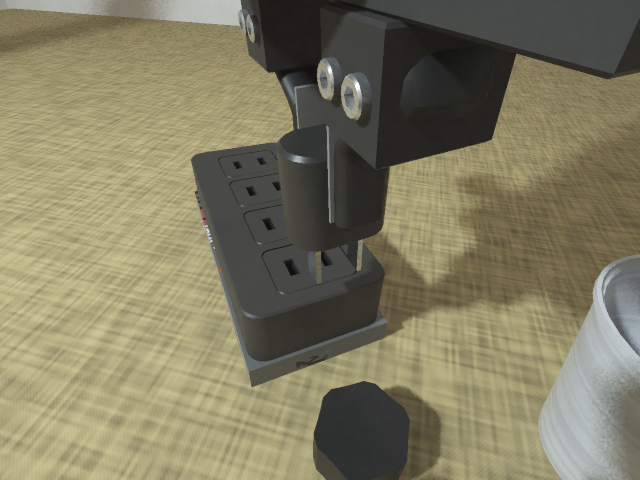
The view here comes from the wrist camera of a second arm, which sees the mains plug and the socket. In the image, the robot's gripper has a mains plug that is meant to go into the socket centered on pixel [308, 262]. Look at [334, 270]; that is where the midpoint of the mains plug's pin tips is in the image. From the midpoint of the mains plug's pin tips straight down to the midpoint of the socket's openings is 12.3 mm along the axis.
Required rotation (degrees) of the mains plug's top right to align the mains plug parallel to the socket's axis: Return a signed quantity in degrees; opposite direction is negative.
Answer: 3
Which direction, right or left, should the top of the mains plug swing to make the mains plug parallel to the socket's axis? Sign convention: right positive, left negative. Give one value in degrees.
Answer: 3
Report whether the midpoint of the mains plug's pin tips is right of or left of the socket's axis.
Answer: Right
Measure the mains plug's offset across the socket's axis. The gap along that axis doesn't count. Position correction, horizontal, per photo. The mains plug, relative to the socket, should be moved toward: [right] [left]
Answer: Left
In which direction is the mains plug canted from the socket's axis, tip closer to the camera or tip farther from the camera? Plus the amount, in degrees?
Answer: 2 degrees farther
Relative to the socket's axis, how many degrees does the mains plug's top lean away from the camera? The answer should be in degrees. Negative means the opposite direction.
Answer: -2
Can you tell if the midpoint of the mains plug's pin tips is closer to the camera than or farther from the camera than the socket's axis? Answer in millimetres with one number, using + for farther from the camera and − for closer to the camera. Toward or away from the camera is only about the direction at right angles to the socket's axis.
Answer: -16.6
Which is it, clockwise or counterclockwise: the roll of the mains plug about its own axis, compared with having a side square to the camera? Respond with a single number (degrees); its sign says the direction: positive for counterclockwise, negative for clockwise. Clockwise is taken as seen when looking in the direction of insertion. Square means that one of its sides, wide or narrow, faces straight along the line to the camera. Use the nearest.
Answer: 25
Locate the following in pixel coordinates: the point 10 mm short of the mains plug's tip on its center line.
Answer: [334, 245]
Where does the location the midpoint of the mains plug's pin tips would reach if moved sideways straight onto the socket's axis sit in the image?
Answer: [308, 235]
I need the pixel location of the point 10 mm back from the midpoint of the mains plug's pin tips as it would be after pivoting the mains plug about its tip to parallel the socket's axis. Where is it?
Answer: [336, 244]
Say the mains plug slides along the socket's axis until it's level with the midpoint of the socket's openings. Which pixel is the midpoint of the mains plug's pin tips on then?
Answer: [332, 298]
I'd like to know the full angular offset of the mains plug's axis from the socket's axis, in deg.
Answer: 3
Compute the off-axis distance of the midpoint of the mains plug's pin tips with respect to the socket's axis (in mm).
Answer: 18.7
